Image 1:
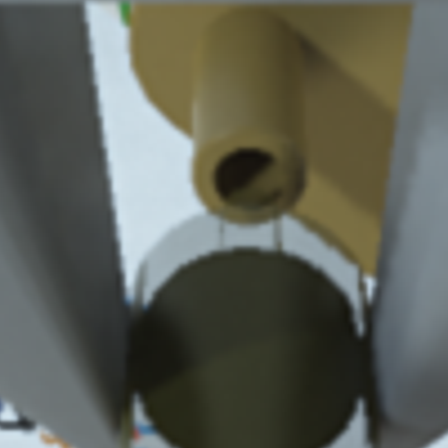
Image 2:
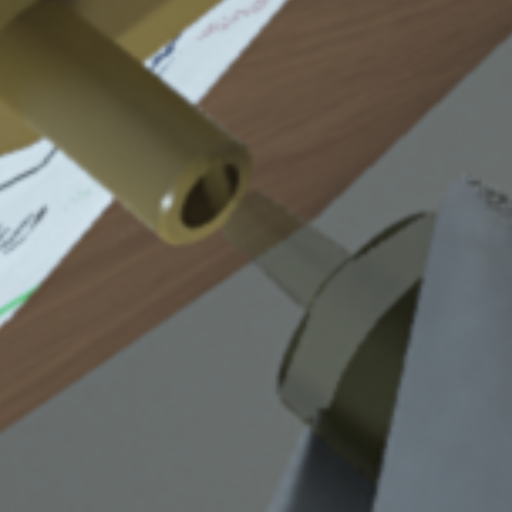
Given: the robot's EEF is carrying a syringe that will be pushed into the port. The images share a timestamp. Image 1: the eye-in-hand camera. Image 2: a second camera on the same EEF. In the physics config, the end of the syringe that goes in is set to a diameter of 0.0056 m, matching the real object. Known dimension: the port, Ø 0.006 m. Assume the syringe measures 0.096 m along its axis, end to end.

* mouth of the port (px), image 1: (249, 179)
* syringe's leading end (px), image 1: (249, 210)
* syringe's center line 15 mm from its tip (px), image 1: (249, 320)
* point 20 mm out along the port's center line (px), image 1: (250, 322)
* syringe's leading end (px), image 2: (244, 214)
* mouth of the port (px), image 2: (210, 196)
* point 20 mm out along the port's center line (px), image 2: (400, 352)
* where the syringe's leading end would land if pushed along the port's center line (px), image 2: (222, 196)
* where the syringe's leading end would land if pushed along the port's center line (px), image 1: (249, 194)
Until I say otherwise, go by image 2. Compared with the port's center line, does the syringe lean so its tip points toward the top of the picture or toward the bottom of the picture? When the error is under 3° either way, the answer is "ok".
ok
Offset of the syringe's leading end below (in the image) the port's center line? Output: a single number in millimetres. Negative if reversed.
-0.6
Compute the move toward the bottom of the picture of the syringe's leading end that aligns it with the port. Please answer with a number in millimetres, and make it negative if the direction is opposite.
0.6
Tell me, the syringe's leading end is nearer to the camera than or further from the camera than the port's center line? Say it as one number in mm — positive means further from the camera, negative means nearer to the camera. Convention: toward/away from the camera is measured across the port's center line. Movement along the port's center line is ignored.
1.4
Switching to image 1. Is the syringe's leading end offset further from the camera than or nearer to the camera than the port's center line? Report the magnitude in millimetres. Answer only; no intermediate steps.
1.5 mm further
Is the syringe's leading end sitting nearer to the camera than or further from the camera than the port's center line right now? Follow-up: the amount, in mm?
1.5 mm further
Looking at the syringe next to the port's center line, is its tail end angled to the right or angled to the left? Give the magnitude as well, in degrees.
0°
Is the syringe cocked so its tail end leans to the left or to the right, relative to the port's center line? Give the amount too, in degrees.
0°
